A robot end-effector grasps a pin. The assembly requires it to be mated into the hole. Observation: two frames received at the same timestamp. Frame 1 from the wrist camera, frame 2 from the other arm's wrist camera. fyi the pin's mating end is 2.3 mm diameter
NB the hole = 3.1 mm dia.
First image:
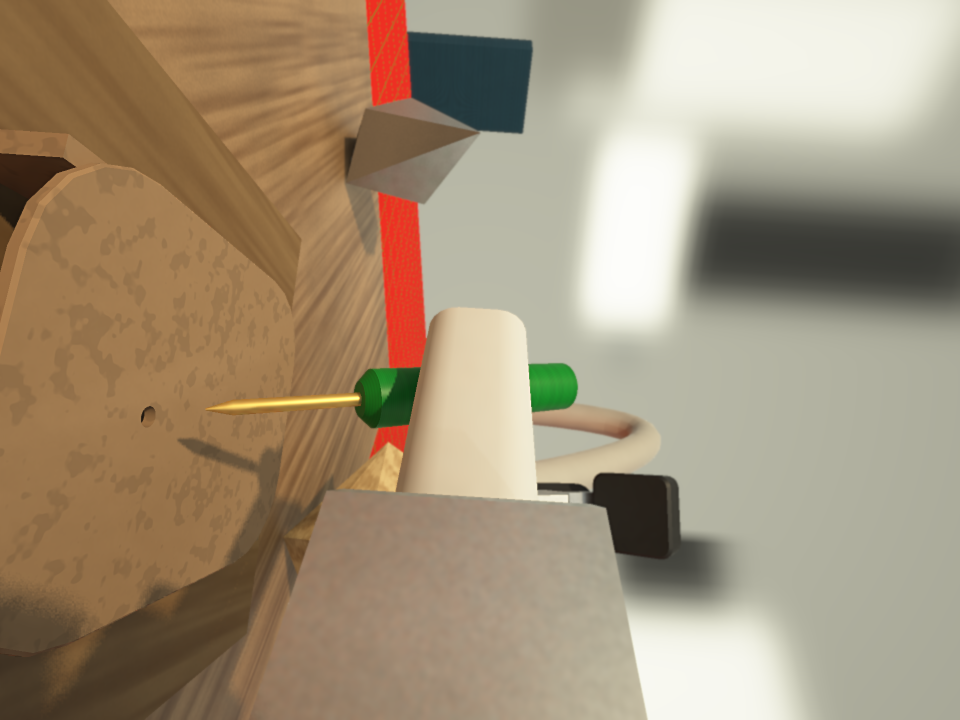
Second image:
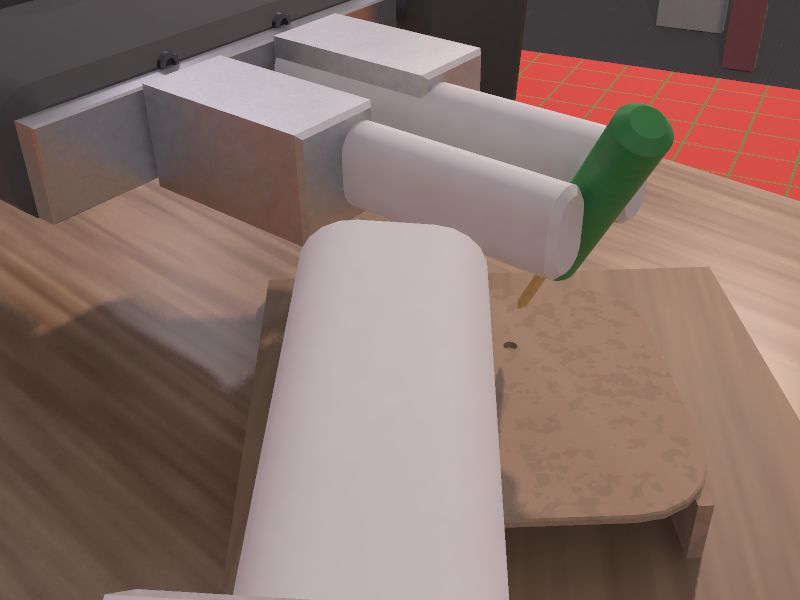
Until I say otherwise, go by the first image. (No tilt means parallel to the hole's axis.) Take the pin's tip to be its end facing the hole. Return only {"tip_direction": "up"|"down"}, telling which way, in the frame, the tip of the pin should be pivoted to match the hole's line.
{"tip_direction": "up"}
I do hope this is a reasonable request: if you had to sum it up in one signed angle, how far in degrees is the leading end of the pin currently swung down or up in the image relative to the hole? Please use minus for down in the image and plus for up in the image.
-9°
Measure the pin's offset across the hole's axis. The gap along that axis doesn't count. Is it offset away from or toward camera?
Toward
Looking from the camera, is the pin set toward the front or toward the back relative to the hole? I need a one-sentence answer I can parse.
It is set toward the front.
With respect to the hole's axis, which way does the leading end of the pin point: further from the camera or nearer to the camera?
nearer
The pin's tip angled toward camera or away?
toward
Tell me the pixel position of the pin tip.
(205, 409)
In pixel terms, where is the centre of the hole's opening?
(148, 416)
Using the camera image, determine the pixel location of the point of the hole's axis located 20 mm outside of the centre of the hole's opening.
(286, 425)
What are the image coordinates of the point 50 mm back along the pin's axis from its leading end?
(494, 390)
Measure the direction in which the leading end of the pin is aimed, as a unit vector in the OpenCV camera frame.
[-0.84, 0.02, -0.54]
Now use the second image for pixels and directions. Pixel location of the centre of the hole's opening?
(510, 345)
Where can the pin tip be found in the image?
(518, 308)
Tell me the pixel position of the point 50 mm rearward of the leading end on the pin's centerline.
(601, 189)
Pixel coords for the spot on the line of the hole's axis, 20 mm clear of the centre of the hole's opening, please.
(515, 270)
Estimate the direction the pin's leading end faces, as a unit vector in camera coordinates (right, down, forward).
[-0.18, 0.42, 0.89]
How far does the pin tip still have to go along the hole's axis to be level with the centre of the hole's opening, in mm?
9 mm
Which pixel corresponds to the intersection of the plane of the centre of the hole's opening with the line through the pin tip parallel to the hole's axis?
(515, 341)
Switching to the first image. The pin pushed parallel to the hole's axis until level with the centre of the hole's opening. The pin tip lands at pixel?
(142, 405)
